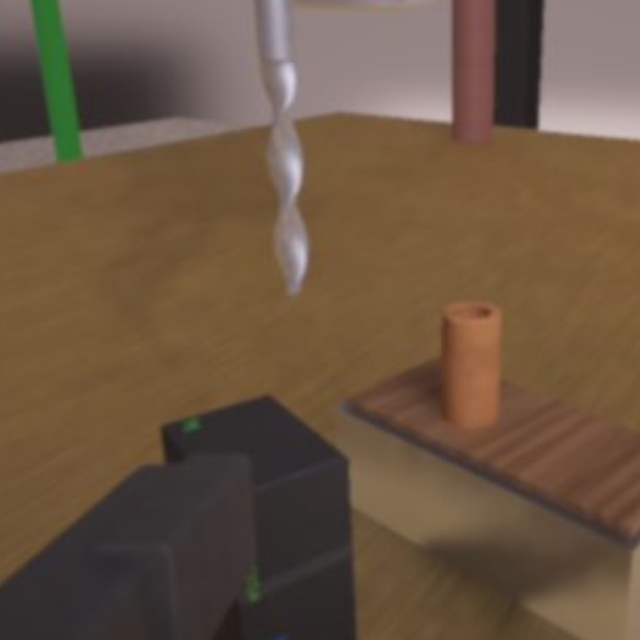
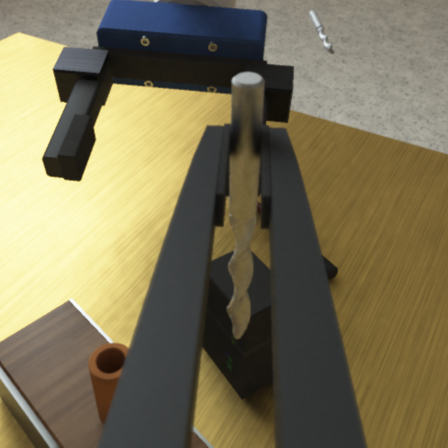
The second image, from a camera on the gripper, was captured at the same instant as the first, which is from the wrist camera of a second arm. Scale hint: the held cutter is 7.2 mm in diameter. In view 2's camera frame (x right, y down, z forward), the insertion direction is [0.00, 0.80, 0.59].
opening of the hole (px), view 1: (471, 311)
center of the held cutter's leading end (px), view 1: (293, 290)
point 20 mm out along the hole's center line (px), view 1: (472, 227)
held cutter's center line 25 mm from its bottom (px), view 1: (285, 175)
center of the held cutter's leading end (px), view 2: (237, 329)
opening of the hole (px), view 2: (110, 360)
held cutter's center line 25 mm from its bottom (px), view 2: (240, 272)
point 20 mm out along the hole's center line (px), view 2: (103, 318)
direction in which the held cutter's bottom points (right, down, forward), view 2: [0.00, 0.80, 0.59]
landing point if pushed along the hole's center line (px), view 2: (237, 345)
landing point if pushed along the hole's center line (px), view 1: (295, 323)

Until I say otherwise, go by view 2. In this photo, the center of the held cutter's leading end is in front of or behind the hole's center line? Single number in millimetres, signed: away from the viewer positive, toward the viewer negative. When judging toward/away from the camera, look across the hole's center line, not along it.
1.4

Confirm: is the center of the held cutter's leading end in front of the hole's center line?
no
